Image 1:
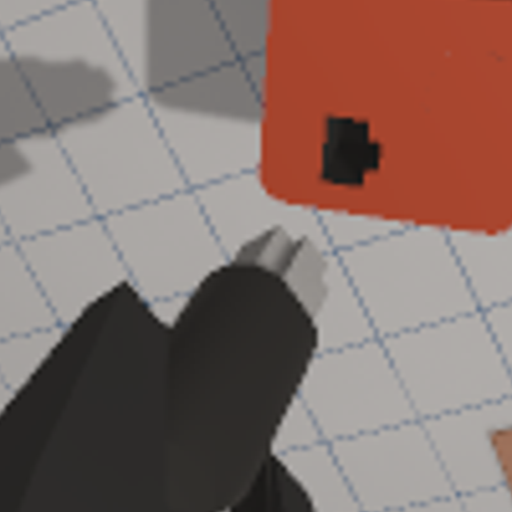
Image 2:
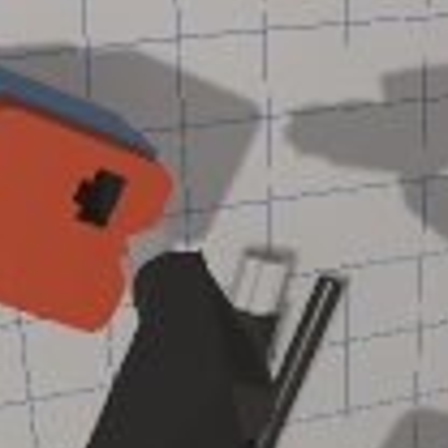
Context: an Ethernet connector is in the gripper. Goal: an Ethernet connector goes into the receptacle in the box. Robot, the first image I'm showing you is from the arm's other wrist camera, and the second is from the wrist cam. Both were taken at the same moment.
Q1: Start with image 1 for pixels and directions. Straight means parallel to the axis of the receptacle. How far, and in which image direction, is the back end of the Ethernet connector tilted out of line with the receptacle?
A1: 2.1° to the left
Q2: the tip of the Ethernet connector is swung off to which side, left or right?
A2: right
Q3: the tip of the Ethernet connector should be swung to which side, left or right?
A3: left
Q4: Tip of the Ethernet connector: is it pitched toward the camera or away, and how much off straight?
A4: Away, 4.6°
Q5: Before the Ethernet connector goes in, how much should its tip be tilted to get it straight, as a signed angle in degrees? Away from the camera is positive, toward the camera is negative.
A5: -4.6°
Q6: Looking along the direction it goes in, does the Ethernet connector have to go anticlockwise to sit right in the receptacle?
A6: No
